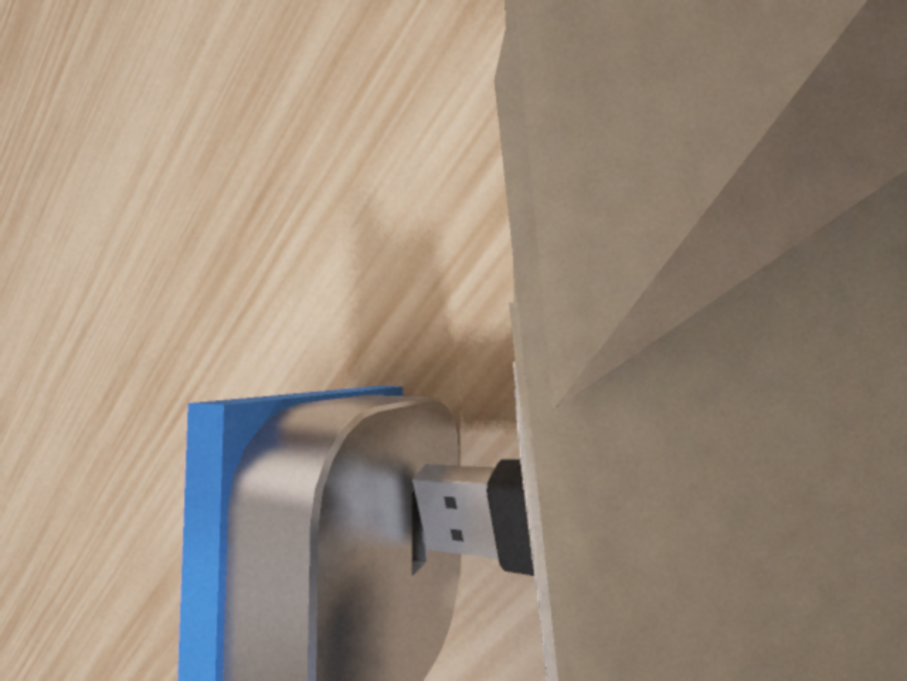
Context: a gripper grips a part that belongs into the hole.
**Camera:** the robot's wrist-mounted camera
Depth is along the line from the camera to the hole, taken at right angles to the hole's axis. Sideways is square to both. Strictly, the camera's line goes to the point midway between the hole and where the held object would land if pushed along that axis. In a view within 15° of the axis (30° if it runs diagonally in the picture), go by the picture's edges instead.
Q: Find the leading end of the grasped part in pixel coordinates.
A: (425, 506)
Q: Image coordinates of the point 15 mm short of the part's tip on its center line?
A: (520, 515)
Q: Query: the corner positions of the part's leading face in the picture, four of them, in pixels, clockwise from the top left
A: (424, 463), (438, 530), (426, 550), (411, 479)
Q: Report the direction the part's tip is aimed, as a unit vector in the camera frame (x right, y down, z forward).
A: [-0.91, 0.09, 0.41]
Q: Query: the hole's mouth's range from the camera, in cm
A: 6.8 cm
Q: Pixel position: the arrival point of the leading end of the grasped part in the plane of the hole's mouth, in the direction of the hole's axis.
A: (417, 504)
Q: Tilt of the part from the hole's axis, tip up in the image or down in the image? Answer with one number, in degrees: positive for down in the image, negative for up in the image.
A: 3
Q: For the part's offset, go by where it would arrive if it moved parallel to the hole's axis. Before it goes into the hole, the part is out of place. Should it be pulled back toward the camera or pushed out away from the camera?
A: Pushed out
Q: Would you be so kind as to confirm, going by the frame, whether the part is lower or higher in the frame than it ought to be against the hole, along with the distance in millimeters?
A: Higher, 3 mm
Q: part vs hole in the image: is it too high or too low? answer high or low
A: high
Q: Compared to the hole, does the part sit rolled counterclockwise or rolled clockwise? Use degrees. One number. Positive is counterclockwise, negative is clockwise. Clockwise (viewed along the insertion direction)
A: 17
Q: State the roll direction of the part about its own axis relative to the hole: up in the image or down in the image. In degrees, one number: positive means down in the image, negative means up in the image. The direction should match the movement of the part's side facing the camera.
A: 17
